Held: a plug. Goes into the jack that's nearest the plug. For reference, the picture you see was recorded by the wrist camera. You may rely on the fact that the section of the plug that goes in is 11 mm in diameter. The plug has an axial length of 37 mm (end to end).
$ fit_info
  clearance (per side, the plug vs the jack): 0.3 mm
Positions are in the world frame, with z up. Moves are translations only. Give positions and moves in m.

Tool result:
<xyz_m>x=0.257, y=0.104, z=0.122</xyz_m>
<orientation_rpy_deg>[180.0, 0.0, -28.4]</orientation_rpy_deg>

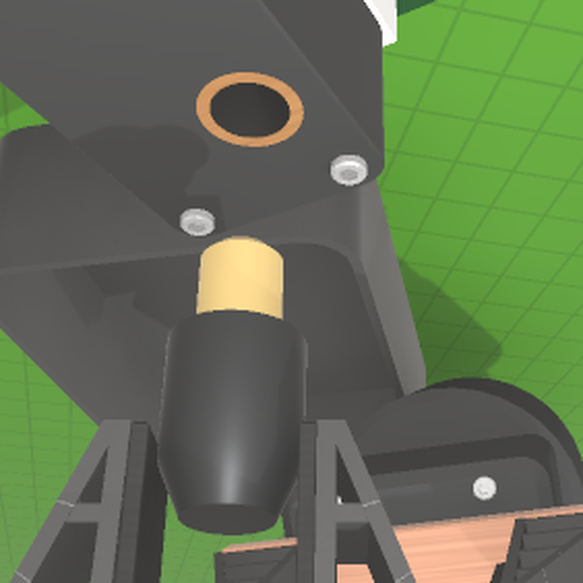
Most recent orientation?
[180.0, 0.0, -28.4]
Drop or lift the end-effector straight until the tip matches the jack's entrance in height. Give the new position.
x=0.257, y=0.104, z=0.099
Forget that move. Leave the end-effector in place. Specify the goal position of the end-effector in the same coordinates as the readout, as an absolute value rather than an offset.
x=0.257, y=0.104, z=0.122
